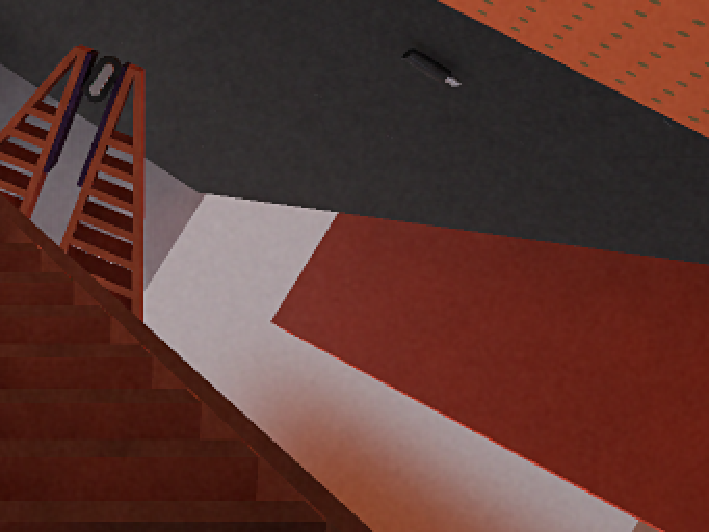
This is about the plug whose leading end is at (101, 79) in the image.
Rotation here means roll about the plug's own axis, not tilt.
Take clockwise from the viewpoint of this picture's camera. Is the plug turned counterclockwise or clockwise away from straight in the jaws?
clockwise
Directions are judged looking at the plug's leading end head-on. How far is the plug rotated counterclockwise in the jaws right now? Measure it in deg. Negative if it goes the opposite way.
-12
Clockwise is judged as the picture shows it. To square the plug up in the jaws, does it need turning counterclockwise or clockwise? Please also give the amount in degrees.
12° counterclockwise
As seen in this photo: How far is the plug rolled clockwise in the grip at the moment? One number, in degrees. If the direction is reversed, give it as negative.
12
